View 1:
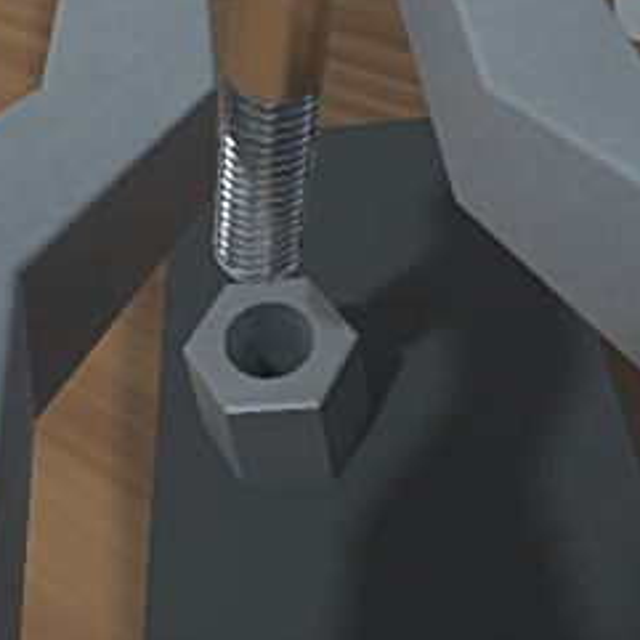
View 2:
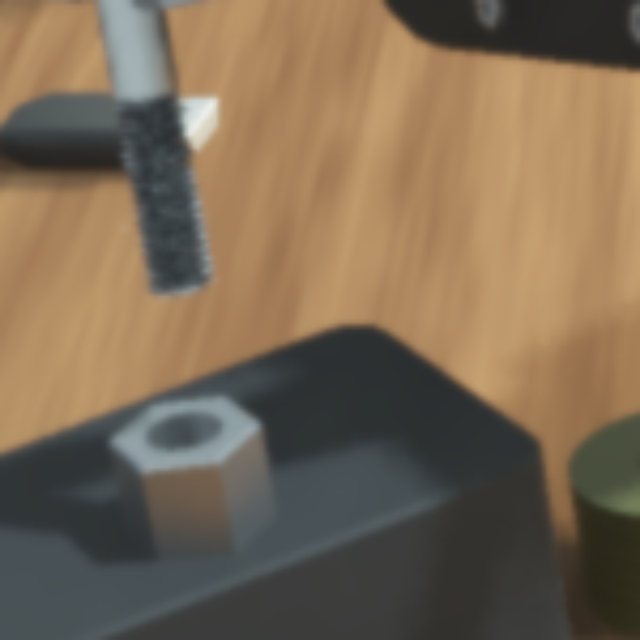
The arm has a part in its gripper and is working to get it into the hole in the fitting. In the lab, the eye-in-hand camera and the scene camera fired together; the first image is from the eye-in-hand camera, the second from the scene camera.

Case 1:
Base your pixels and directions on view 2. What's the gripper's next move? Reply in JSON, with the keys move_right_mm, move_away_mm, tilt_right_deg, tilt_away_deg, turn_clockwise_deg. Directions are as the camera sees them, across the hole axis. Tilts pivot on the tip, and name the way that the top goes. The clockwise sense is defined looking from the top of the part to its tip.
{"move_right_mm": -2.9, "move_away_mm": -2.4, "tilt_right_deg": 0, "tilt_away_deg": -13, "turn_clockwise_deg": 0}
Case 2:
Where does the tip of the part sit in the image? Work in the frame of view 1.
(256, 249)
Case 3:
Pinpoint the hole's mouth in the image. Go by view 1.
(268, 339)
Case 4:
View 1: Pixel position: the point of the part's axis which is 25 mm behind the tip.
(277, 47)
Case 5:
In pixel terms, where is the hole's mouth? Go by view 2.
(183, 431)
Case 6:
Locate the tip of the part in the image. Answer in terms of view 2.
(181, 288)
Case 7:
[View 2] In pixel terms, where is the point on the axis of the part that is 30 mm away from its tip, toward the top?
(134, 30)
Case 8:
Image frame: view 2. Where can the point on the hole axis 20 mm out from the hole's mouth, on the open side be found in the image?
(153, 277)
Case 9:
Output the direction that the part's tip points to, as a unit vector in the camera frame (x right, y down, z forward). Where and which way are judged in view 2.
[0.18, 0.95, 0.24]
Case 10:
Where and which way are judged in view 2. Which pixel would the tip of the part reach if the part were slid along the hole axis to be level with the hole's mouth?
(206, 417)
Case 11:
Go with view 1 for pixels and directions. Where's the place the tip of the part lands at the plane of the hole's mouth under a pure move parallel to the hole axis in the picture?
(282, 369)
